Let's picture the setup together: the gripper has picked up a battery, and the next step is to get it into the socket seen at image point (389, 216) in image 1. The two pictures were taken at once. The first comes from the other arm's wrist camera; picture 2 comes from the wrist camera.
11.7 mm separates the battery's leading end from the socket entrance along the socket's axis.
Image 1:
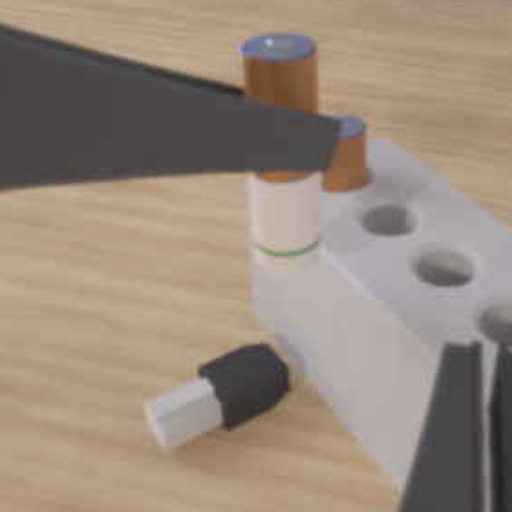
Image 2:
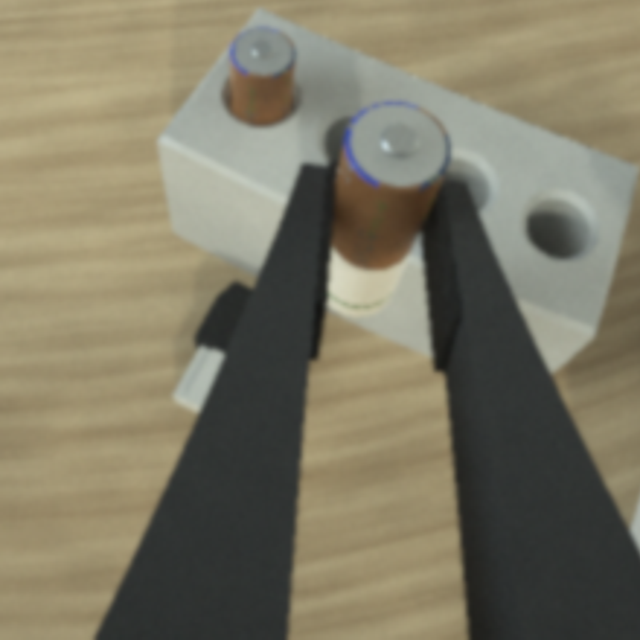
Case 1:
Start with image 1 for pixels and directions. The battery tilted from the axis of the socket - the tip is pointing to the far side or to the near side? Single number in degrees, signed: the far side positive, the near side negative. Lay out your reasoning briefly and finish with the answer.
If it were straight, the battery would be seen about 54° from end-on
It's seen about 53° from end-on
Its rear end leans 54 - 53 = 1° to the near side, so its tip points to the far side
So: 1

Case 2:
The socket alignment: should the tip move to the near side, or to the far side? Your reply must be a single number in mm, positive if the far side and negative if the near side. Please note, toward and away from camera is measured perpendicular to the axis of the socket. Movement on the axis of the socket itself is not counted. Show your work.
Image 1: tip at [289, 255], socket at [389, 216]
Image 2: tip at [355, 281], socket at [357, 139]
Let g be the gap along the axis, d the offset away from image 1's camera, and s the offset to the right in image 1
s ≈ -23.9 mm
In image 1 it looks -8.7 mm out along the axis: 0.83 g + 0.55 d + 0.04 s = -8.7
In image 2 it looks 5.3 mm across the axis (right is positive): -0.7 d + 0.71 s = 5.3
Solving: g = 11.8 mm, d = -31.8 mm
So: 31.8
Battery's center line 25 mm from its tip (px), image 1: [284, 156]
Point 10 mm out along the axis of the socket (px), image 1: [390, 183]
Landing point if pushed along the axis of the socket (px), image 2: [348, 303]
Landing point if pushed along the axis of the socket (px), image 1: [290, 297]

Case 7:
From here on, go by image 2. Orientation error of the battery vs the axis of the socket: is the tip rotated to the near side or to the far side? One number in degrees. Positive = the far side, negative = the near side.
1

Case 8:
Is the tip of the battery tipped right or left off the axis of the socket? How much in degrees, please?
0°

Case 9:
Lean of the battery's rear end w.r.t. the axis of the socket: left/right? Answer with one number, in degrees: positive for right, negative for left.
0
